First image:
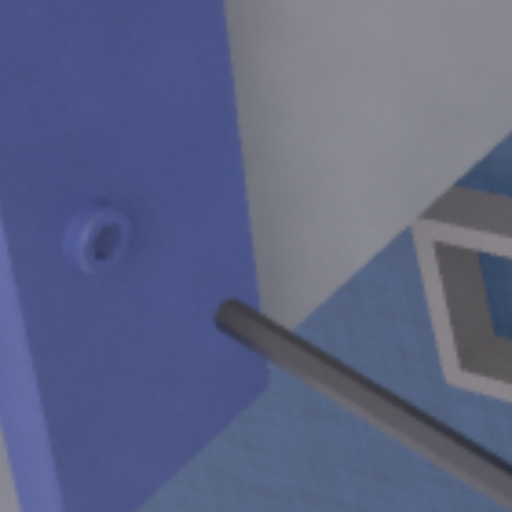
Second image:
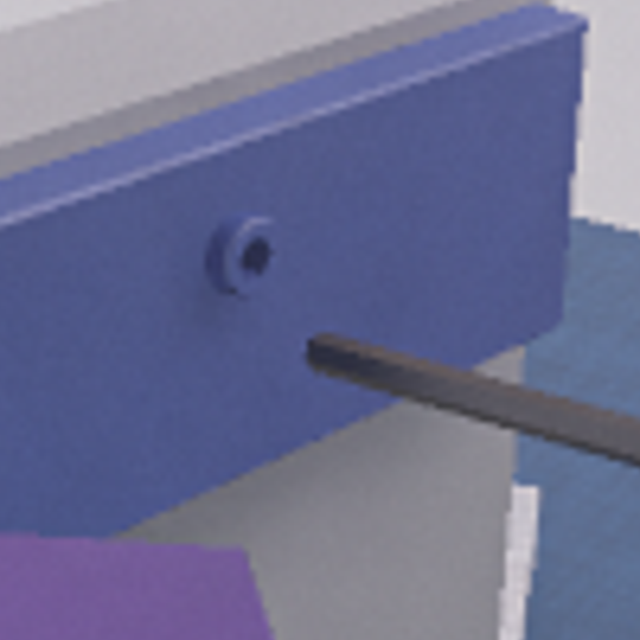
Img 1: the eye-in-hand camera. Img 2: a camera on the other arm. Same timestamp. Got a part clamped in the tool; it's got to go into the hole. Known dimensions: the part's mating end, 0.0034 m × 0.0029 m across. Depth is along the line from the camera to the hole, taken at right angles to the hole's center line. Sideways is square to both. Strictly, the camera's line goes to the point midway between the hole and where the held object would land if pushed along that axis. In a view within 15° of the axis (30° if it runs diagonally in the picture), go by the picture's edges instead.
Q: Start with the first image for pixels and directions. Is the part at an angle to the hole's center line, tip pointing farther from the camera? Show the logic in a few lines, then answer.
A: Tip at [224, 312]
30 mm back along its center line: [459, 455]
If it were straight, that would be at [484, 429]
The difference has a component of 10.5 px closer to the camera
At about 4.63 px/mm, that's 10.5 / 4.63 = 2.3 mm
Its tail end leans asin(2.3 / 30) = 4° that way, so its tip points farther from the camera
So: yes
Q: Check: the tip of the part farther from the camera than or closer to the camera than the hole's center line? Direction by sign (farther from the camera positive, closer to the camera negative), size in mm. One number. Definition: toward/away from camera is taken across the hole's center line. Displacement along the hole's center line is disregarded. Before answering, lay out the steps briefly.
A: The first image: tip at [224, 312], hole at [107, 241]
The second image: tip at [316, 351], hole at [255, 258]
Let g be the gap along the axis, d the offset away from the first image's camera, and s the offset downward in the first image
s ≈ 1.6 mm
In the first image it looks 12.9 mm out along the axis: 0.79 g + 0.61 d = 12.9
In the second image it looks 4.9 mm across the axis (down is positive): 0.94 d - 0.33 s = 4.9
Solving: g = 11.9 mm, d = 5.8 mm
So: 5.8
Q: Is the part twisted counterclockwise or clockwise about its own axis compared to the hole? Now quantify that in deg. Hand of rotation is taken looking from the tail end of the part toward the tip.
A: Hard to tell from this view: probably between 16° clockwise and 23° counterclockwise. I'd look again from closer, or from another side.
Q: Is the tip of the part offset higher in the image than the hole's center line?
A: no
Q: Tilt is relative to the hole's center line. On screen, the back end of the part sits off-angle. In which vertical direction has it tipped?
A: Down
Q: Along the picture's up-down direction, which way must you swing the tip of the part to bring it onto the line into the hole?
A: Downward
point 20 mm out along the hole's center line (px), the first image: [268, 313]
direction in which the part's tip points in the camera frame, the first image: [-0.79, -0.33, 0.52]
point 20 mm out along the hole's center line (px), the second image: [444, 335]
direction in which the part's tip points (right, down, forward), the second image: [-0.65, -0.16, 0.74]
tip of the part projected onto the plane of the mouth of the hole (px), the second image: [208, 304]
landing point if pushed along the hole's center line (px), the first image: [133, 271]
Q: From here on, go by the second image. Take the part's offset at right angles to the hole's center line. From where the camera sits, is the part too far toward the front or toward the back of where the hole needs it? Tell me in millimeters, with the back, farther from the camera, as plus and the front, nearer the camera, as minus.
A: -3.3 mm
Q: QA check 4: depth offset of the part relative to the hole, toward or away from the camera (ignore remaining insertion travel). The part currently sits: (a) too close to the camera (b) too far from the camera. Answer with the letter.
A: a
